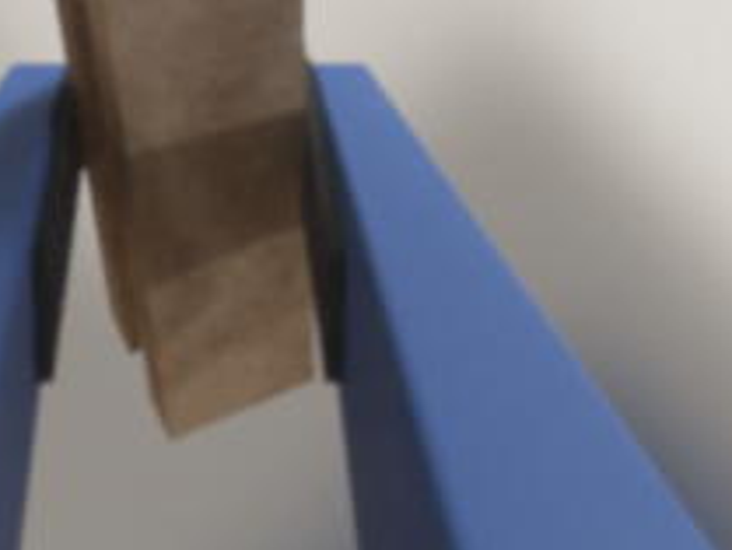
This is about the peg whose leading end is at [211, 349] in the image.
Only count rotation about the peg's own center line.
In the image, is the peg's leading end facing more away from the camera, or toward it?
away
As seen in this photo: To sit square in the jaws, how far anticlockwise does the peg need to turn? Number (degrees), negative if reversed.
-23
